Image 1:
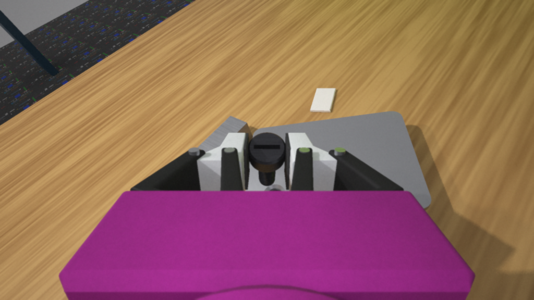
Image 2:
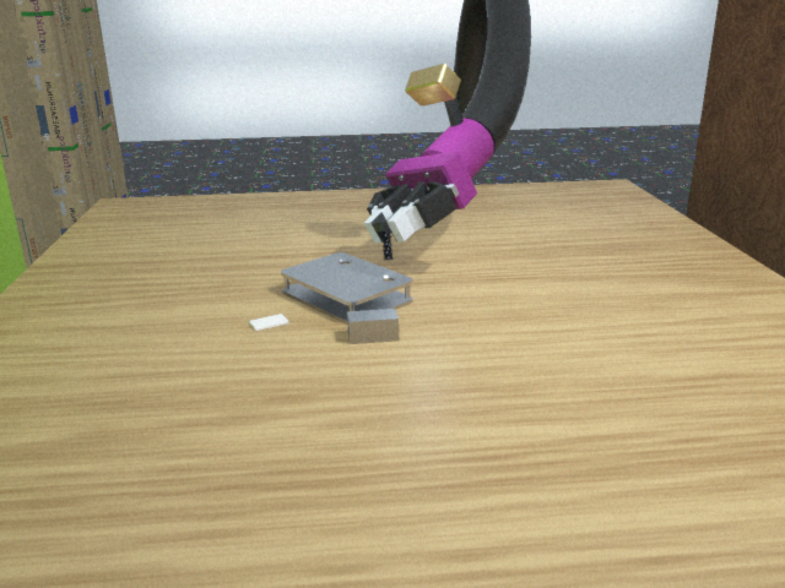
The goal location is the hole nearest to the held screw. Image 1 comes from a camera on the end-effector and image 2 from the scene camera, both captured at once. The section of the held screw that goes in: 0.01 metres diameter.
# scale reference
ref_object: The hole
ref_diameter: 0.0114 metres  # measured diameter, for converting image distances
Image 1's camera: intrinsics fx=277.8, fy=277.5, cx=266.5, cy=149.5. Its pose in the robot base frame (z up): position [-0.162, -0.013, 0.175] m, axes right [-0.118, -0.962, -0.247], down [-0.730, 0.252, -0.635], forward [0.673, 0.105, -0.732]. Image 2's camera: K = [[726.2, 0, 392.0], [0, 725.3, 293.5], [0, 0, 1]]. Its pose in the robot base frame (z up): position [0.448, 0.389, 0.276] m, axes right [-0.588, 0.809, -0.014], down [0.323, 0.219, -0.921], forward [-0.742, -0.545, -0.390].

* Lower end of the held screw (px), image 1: [266, 179]
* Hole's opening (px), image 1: [273, 194]
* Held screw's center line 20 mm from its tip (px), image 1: [266, 163]
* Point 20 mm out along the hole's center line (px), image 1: [266, 176]
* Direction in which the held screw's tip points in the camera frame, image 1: [0.00, 0.52, 0.85]
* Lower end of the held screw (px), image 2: [388, 259]
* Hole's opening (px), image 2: [388, 278]
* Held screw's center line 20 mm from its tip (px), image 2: [386, 238]
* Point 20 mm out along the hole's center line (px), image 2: [388, 258]
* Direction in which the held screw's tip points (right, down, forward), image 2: [0.08, 0.99, 0.11]
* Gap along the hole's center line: 18.4 mm
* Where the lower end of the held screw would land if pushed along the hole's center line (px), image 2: [388, 278]
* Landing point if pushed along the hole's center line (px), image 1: [273, 194]
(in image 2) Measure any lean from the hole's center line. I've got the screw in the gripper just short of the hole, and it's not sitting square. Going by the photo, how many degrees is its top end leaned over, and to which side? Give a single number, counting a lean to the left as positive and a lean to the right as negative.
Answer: 4°
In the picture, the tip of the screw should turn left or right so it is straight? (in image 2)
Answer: left
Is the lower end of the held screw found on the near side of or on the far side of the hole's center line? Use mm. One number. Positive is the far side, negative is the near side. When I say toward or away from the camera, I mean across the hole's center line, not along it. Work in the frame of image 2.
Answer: 0.4
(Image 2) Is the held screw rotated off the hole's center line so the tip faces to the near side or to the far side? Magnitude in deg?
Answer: 17° to the near side
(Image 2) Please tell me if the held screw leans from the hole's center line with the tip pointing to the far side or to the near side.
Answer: Near side
